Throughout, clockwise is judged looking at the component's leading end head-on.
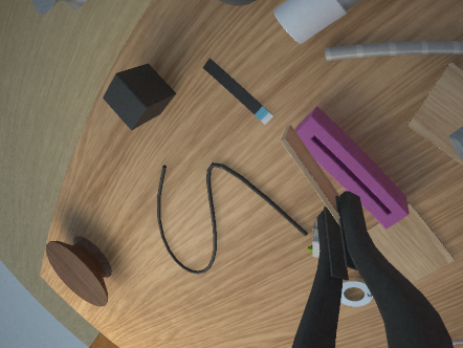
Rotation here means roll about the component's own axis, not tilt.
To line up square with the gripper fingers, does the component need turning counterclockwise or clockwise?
clockwise
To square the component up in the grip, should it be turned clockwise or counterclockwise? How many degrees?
18 deg clockwise
